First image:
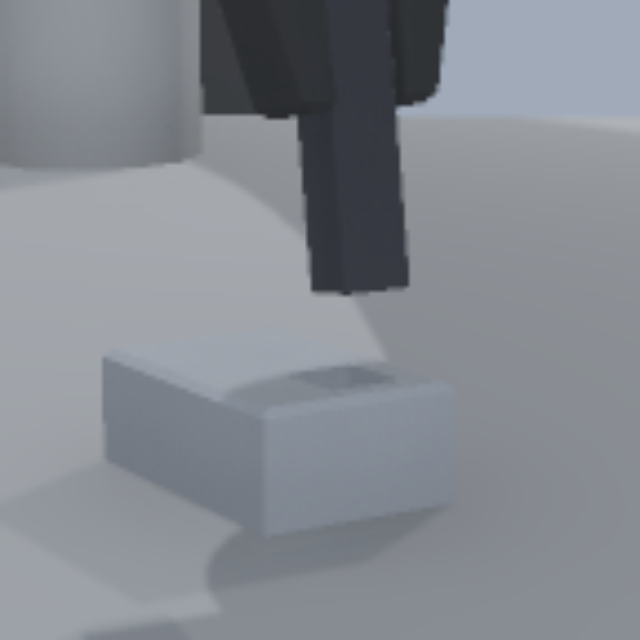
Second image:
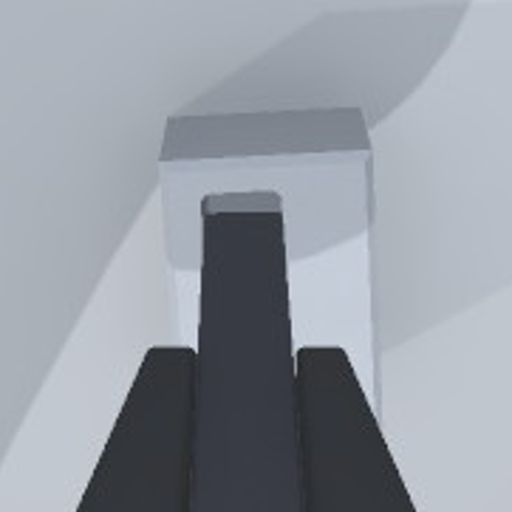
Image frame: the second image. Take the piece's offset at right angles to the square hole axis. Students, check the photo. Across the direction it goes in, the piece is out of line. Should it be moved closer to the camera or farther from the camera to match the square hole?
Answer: Farther

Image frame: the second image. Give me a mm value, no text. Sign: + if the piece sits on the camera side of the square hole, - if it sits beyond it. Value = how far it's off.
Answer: 6.1

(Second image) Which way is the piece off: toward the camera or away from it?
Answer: Toward the camera, 6.1 mm.

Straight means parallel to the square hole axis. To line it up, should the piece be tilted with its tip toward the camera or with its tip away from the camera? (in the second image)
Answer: Tilt it 8.0° with its tip away from the camera.

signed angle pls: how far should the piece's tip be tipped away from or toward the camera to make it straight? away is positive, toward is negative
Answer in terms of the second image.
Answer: +8.0°
